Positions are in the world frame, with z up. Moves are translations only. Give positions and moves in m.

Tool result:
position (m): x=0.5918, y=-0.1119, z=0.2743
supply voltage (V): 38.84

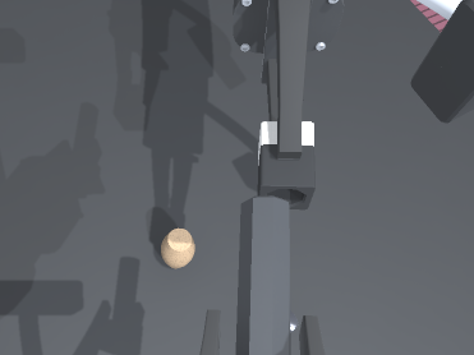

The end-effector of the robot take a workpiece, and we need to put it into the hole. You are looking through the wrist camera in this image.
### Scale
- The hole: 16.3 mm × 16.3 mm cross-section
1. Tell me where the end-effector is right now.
x=0.5918, y=-0.1119, z=0.2743
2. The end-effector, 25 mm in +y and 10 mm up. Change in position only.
x=0.0000, y=0.0250, z=0.0100
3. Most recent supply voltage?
38.84 V
